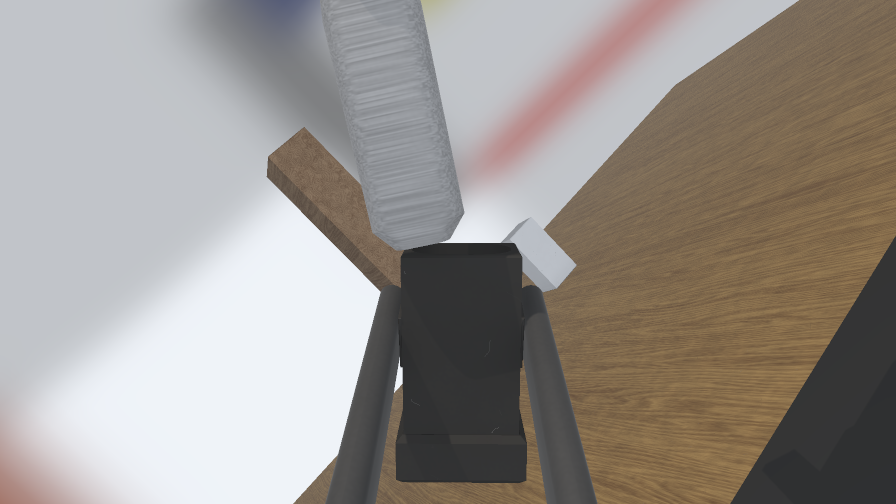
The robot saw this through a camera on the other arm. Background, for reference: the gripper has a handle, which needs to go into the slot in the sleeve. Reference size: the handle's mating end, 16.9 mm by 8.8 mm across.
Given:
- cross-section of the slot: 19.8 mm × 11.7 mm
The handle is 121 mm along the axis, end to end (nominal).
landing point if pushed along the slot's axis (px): (423,259)
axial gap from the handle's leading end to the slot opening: 2.8 mm
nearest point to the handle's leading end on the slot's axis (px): (461,234)
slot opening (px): (461,248)
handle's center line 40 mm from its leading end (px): (372,14)
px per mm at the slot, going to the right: 5.0
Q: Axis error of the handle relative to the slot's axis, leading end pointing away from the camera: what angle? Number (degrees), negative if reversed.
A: -0.2
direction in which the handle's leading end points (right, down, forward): [0.21, 0.96, 0.19]
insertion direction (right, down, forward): [0.00, 0.98, 0.19]
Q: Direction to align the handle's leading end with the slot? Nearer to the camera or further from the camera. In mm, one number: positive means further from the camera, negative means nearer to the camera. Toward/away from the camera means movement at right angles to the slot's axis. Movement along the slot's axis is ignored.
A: 10.4
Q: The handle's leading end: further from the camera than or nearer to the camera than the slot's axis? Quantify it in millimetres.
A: nearer, 10.4 mm
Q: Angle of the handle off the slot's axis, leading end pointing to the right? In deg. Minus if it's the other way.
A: 11.7
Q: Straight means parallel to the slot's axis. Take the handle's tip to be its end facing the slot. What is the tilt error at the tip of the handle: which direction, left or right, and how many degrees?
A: Right, 11.7°
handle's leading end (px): (423,243)
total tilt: 11.7°
